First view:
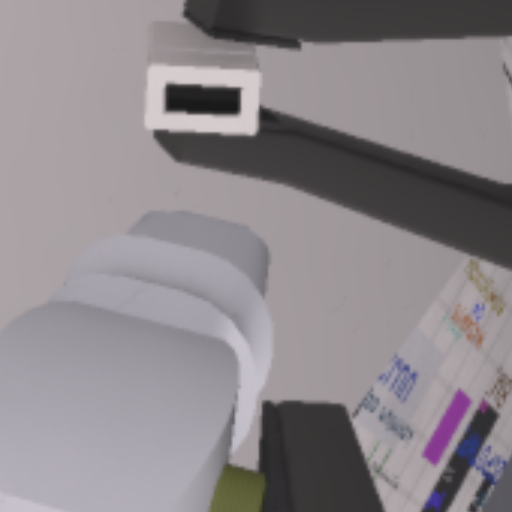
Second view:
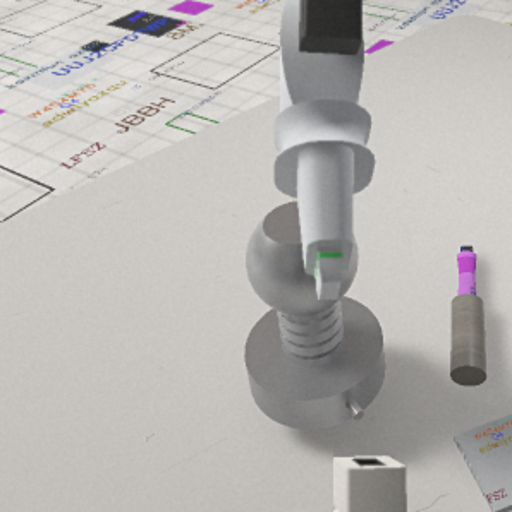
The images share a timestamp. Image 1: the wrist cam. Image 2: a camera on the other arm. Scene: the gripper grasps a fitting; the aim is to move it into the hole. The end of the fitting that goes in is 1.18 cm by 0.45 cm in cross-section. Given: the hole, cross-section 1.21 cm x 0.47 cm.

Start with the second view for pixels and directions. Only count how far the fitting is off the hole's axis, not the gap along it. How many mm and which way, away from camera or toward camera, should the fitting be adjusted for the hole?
2.0 mm away from the camera.
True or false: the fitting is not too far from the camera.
True
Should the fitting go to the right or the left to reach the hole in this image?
The right
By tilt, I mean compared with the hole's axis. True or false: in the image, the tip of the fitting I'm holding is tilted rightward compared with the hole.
True
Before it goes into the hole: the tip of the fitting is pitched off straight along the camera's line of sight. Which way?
Toward the lens
